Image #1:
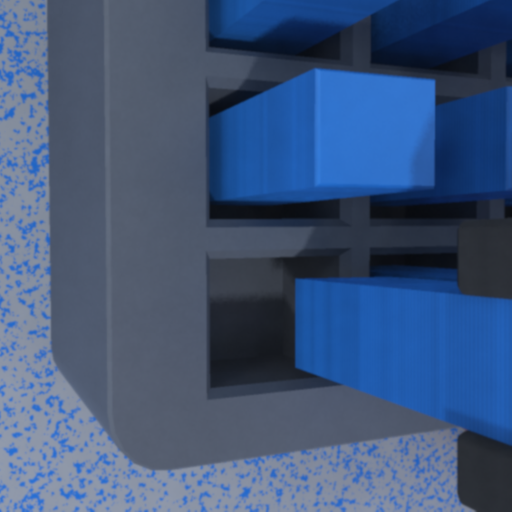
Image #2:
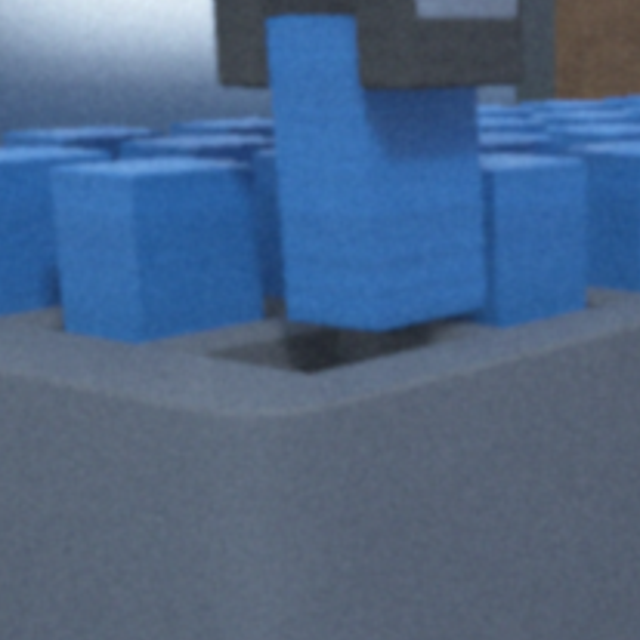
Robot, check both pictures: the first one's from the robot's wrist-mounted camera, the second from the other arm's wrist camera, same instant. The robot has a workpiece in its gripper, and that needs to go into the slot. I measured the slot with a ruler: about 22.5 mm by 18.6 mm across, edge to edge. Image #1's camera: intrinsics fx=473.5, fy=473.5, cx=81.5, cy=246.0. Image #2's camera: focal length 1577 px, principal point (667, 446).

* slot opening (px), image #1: (282, 320)
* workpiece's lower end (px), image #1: (341, 320)
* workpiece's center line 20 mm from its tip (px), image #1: (484, 348)
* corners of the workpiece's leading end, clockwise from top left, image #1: (293, 278), (386, 276), (386, 360), (293, 366)
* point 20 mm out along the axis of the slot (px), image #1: (407, 353)
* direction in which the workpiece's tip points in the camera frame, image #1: [-0.25, 0.00, 0.97]
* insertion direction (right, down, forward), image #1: [-0.26, -0.02, 0.97]
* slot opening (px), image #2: (325, 340)
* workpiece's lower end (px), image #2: (389, 315)
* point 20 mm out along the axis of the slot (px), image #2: (315, 142)
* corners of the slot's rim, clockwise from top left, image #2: (175, 347), (337, 315), (466, 334), (310, 371)
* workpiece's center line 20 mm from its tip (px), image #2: (378, 125)
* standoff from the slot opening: 1.3 mm
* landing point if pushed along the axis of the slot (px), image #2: (389, 327)
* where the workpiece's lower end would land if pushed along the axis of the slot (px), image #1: (334, 318)
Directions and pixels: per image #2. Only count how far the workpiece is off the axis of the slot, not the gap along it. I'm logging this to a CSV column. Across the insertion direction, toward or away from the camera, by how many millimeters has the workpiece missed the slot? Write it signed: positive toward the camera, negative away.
-6.5
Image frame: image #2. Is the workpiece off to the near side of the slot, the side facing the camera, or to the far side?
far
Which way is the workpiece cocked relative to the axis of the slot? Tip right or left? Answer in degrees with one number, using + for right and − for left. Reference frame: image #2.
1
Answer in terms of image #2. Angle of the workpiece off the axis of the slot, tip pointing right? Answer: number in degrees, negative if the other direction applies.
1
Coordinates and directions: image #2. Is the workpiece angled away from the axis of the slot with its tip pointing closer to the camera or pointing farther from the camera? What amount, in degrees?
closer, 1°
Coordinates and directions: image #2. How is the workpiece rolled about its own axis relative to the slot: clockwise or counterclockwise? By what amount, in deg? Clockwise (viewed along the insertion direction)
clockwise, 1°
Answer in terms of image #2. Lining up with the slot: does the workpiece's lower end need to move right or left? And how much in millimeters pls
left, 6.7 mm
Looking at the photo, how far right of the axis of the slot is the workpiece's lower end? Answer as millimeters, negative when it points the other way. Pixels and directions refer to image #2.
6.7
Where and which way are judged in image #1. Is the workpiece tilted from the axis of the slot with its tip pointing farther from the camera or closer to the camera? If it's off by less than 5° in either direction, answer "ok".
ok
